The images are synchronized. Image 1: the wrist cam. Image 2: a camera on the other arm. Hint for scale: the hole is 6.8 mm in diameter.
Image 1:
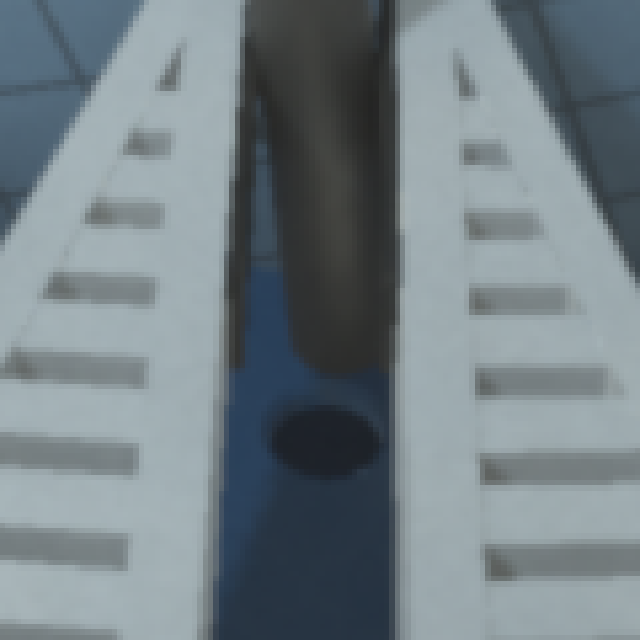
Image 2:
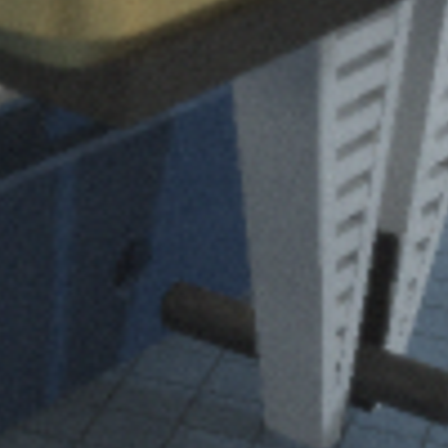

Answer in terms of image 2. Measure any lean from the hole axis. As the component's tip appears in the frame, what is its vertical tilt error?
Tip tilted down

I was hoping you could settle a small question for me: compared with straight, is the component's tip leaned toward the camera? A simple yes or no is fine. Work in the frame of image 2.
Yes

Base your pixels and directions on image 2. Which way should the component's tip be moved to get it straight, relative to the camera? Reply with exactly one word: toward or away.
away

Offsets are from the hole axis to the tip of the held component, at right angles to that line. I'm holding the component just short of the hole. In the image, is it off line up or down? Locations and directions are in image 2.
down

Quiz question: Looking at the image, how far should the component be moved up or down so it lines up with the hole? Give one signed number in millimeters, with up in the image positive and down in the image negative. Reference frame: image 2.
+2.5 mm
